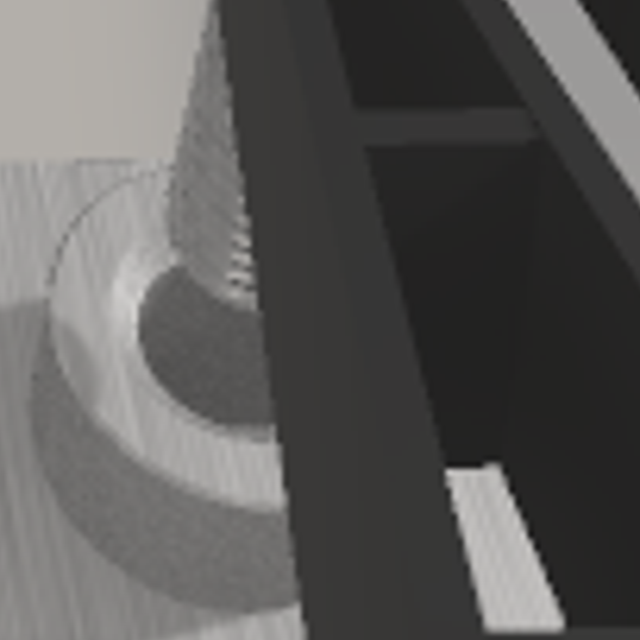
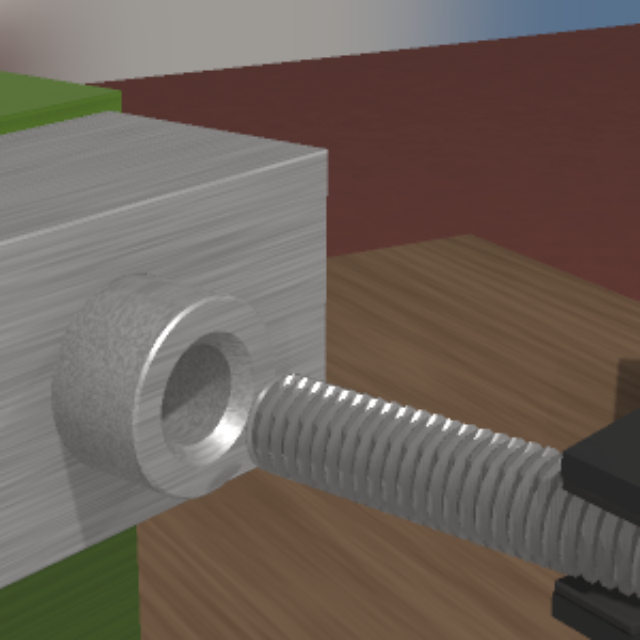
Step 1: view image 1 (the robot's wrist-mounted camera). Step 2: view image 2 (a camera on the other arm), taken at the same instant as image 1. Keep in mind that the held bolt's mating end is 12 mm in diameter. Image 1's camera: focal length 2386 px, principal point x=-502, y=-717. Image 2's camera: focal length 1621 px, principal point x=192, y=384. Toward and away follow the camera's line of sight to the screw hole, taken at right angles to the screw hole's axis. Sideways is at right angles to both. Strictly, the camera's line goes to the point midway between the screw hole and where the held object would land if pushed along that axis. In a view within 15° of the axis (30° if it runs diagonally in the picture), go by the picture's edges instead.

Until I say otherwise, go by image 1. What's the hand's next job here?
It's lined up and straight, so slide it straight in.
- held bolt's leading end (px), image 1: x=254, y=235
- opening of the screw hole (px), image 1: x=232, y=324
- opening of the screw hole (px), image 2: x=209, y=399
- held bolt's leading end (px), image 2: x=276, y=421
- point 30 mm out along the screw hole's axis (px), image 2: x=417, y=466
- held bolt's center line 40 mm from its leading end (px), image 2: x=589, y=520
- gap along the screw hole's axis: 10.5 mm
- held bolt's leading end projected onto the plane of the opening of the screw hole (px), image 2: x=208, y=399
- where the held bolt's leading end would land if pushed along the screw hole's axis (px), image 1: x=232, y=324
